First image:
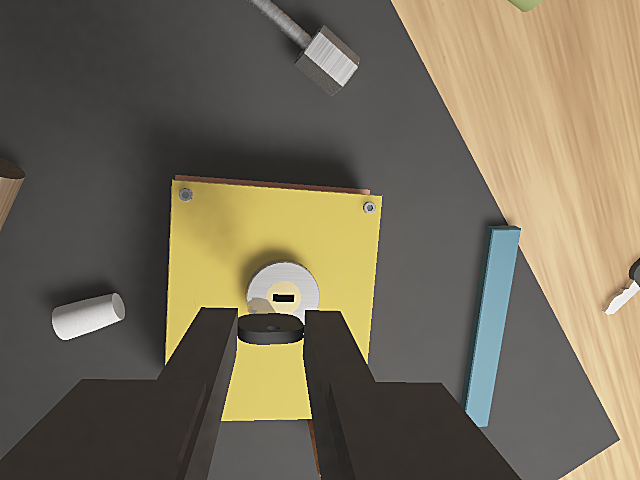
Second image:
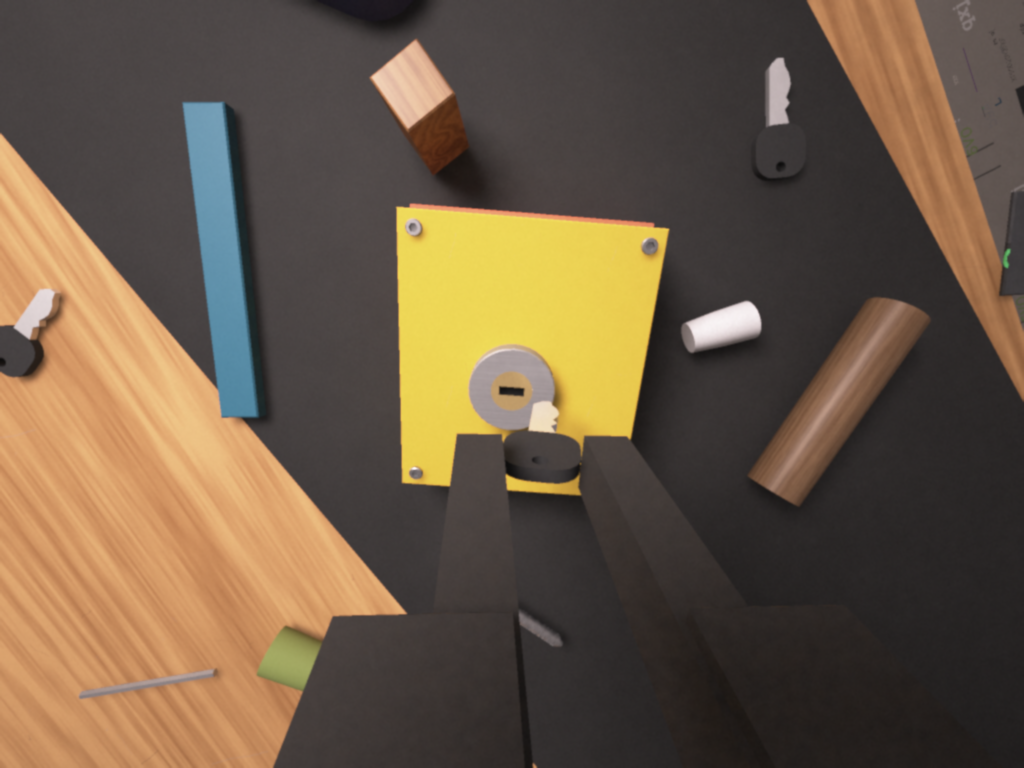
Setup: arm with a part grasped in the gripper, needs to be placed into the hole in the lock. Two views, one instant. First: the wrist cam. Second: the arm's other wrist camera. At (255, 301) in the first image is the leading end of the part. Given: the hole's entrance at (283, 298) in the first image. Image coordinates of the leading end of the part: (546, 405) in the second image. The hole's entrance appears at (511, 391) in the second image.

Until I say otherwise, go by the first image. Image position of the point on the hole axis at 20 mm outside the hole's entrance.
(289, 311)
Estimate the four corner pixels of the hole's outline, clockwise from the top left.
(273, 294), (294, 294), (293, 302), (272, 301)
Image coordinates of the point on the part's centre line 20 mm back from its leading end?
(263, 315)
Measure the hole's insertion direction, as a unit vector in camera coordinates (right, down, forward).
[-0.18, -0.12, 0.98]
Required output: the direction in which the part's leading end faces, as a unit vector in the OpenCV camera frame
[-0.27, -0.11, 0.96]
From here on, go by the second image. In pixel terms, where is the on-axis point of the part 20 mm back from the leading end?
(543, 432)
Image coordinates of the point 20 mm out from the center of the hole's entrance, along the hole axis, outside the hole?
(509, 414)
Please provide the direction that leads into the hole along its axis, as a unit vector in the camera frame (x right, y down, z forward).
[0.01, -0.35, 0.94]
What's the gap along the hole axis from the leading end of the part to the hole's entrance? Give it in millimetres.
8.7 mm
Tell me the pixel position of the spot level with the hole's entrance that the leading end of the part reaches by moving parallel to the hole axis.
(545, 395)
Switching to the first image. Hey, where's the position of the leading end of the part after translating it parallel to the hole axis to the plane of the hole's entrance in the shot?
(254, 295)
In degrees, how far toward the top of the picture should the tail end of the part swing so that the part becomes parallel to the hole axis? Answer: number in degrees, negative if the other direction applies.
0
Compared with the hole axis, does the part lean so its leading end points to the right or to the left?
Left
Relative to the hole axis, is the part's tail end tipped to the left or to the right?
Right
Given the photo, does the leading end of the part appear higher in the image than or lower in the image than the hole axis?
Higher
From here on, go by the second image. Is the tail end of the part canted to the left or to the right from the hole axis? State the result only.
Left
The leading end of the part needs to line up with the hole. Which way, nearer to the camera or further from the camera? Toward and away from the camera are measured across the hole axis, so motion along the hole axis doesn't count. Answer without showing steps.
Nearer
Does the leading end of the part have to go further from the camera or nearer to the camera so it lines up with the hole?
Nearer
